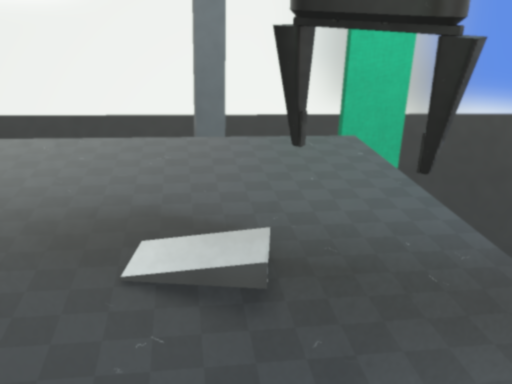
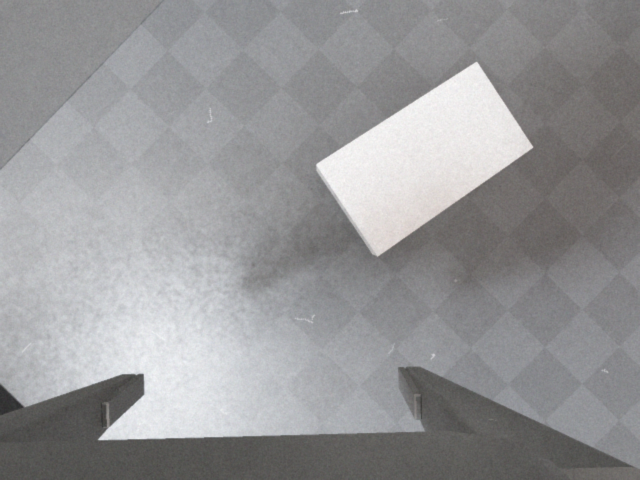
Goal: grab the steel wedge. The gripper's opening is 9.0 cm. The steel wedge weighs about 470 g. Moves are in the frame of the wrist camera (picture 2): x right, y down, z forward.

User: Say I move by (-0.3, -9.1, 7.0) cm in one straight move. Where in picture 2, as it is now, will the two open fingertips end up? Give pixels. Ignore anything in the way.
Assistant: (192, 161) and (368, 157)

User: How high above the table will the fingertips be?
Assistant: 0.3 cm

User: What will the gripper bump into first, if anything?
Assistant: The steel wedge

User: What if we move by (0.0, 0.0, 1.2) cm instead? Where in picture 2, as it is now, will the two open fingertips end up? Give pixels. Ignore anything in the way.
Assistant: (156, 374) and (392, 367)

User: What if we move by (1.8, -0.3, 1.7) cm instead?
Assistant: (206, 363) and (435, 357)
